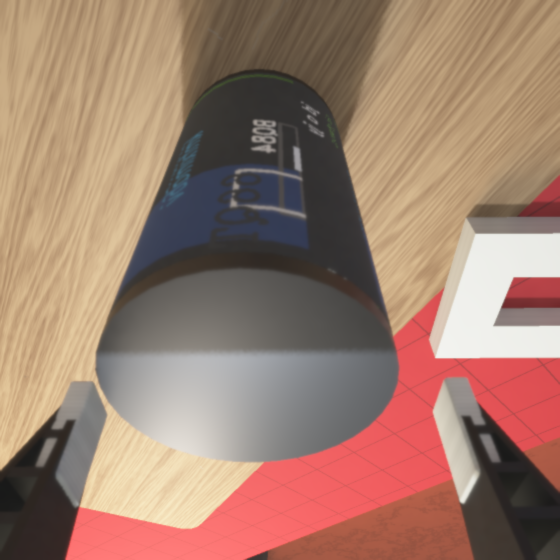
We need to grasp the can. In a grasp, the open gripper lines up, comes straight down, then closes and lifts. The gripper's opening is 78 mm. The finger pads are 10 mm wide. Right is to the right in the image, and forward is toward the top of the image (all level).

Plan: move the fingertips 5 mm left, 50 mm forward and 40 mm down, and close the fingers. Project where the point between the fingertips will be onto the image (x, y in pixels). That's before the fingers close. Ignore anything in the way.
(244, 116)

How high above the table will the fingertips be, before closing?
80 mm

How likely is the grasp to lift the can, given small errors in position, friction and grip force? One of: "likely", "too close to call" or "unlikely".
unlikely

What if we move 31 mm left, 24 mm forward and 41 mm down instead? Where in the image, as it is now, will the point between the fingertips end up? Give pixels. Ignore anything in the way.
(153, 212)

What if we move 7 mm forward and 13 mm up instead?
(268, 426)

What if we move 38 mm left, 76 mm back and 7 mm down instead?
(162, 514)

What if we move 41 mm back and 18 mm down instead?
(272, 426)

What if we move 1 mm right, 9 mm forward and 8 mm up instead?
(272, 403)

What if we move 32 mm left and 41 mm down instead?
(164, 282)

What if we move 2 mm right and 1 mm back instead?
(279, 399)

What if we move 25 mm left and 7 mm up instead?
(154, 423)
